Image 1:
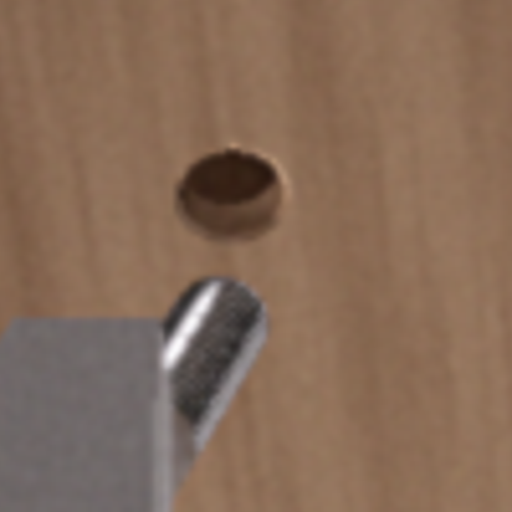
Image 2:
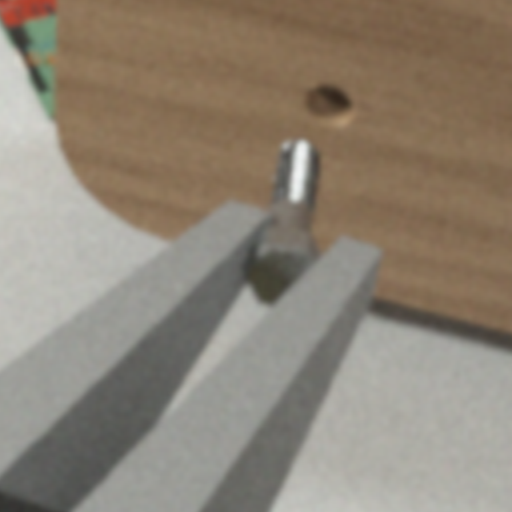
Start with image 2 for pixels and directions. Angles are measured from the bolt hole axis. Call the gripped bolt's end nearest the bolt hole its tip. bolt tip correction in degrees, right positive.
8

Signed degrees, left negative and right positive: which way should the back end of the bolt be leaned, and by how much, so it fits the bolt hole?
-8°

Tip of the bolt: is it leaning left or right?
Left.

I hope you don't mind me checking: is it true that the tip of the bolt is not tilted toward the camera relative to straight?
Yes

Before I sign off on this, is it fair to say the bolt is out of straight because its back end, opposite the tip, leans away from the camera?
No

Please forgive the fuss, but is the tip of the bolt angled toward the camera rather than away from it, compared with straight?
No

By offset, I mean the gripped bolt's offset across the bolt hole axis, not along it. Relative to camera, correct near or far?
Far
